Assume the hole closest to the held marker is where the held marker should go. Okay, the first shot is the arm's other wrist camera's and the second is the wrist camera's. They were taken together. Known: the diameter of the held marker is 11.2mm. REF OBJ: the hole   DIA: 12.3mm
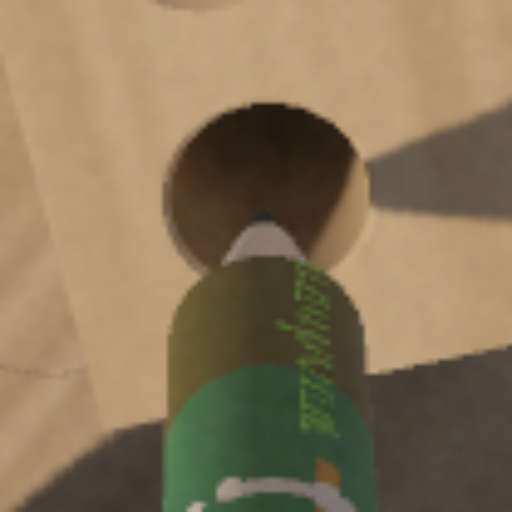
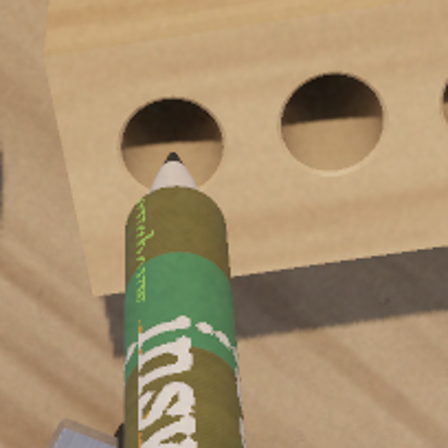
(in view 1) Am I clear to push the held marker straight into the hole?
Yes. It's lined up and straight, so slide it straight in.
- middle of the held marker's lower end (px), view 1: (263, 218)
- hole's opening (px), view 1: (270, 200)
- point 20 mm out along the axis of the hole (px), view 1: (273, 333)
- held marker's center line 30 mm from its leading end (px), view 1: (268, 430)
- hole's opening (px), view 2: (172, 149)
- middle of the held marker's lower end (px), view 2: (172, 156)
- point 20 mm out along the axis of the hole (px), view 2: (175, 227)
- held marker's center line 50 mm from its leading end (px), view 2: (182, 385)
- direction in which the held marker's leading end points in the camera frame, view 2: [-0.03, -0.61, 0.79]
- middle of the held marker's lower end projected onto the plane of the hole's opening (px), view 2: (172, 145)
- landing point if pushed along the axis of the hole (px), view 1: (263, 200)

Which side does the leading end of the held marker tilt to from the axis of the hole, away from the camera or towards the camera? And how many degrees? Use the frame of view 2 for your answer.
0°

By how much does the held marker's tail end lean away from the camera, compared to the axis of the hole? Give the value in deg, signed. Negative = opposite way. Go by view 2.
0
